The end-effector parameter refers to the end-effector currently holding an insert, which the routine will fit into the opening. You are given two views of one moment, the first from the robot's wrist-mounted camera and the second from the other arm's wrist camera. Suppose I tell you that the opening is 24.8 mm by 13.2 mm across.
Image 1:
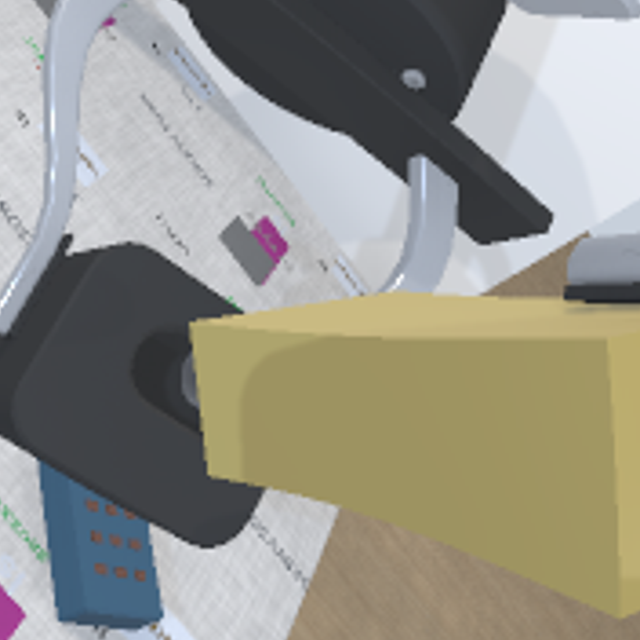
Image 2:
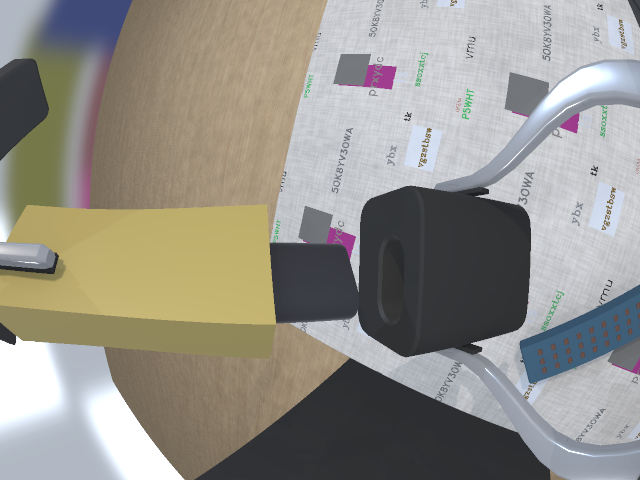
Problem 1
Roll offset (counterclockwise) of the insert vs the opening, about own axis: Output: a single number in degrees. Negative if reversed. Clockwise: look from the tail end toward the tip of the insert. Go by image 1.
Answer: 40.0

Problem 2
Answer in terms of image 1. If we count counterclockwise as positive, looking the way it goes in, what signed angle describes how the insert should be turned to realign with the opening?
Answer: -40.0°

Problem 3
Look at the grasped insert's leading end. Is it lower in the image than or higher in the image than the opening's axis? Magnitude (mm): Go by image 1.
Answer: 3.6 mm higher

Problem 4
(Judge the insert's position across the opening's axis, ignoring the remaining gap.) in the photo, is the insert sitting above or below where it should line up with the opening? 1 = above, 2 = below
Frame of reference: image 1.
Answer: 1

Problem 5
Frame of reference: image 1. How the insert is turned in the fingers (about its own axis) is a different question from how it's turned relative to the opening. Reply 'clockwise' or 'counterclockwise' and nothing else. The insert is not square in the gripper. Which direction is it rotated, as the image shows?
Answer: counterclockwise

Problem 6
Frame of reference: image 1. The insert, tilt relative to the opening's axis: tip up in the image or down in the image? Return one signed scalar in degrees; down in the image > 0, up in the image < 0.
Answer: -0.6

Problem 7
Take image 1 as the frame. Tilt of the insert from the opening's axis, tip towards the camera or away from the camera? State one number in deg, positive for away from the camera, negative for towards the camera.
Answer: -0.4

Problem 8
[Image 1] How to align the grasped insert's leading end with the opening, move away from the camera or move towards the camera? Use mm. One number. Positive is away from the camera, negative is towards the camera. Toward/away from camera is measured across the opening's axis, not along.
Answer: -0.7

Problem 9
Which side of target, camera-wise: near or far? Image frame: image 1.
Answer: Far.
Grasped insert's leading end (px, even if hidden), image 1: (242, 370)
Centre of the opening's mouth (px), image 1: (198, 387)
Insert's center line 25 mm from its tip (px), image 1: (322, 381)
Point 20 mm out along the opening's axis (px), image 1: (249, 395)
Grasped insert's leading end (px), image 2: (346, 279)
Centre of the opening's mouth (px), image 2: (389, 280)
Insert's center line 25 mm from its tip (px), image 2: (249, 281)
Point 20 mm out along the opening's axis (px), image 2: (324, 281)
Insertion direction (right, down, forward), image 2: [0.95, 0.03, 0.31]
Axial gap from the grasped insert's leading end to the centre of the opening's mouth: 15.0 mm
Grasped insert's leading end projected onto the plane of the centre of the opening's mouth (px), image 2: (396, 278)
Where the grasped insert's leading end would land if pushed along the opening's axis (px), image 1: (204, 366)
